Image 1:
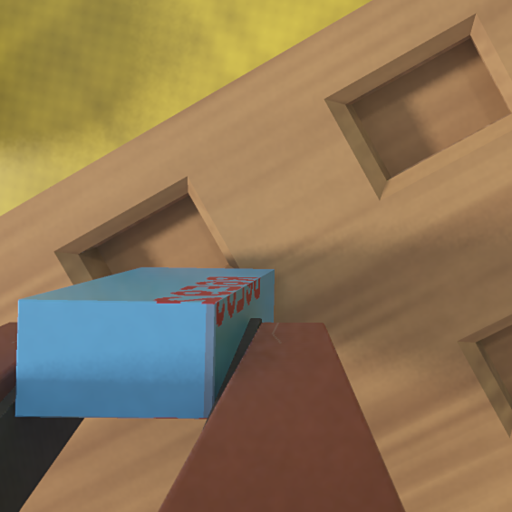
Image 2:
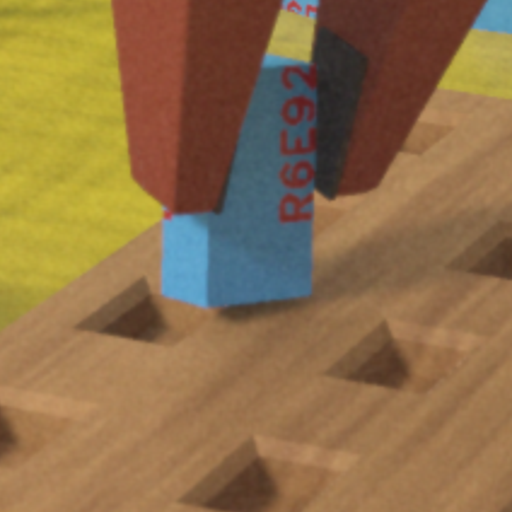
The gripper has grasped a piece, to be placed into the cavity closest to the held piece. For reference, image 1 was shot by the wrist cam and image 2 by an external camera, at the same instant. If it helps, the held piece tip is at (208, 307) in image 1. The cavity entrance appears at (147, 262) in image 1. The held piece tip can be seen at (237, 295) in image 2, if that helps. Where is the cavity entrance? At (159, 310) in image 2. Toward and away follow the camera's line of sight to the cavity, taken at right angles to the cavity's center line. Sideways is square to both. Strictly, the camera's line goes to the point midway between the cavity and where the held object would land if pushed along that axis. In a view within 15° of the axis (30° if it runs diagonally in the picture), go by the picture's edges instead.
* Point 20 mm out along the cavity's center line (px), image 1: (61, 305)
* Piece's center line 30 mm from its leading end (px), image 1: (121, 356)
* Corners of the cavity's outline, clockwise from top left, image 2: (89, 326), (151, 281), (226, 294), (166, 340)
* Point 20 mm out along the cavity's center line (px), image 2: (159, 168)
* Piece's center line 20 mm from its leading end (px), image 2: (240, 147)
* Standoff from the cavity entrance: 0.002 m
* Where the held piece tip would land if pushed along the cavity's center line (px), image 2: (236, 308)
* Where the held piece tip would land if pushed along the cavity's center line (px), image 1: (213, 303)
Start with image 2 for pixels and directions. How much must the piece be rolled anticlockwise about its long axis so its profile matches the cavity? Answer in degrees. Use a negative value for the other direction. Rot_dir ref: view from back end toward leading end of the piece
+29
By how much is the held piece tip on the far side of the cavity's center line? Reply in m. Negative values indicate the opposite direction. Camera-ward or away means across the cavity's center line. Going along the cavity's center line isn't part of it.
+0.001
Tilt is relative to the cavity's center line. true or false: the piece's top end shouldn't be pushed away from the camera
true
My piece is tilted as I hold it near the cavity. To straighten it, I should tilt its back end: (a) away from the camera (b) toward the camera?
b
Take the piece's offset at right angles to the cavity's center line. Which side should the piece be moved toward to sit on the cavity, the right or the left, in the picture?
left
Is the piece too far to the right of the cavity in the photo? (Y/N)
Y
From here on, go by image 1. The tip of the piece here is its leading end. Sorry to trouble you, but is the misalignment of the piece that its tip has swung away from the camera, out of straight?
Yes
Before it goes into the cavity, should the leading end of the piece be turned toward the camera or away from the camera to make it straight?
toward
